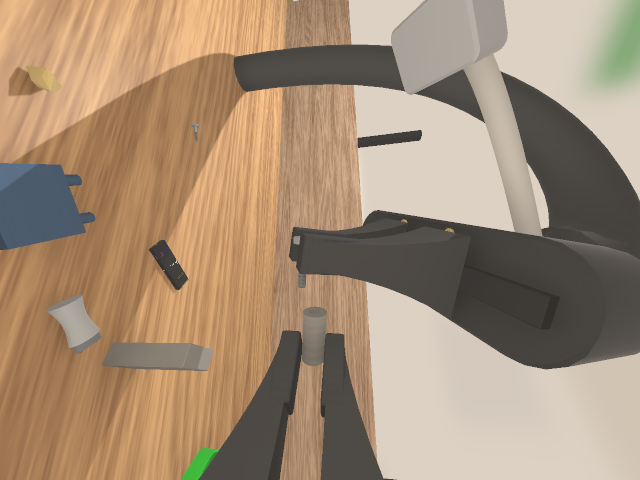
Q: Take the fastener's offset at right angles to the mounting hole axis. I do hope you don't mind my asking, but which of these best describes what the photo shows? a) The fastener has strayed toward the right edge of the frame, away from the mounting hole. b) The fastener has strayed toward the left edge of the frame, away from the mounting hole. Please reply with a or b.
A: b
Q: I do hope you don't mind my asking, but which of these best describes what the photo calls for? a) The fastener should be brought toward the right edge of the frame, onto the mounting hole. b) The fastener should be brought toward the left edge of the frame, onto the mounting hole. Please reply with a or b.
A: a
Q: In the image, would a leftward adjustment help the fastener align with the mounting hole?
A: No
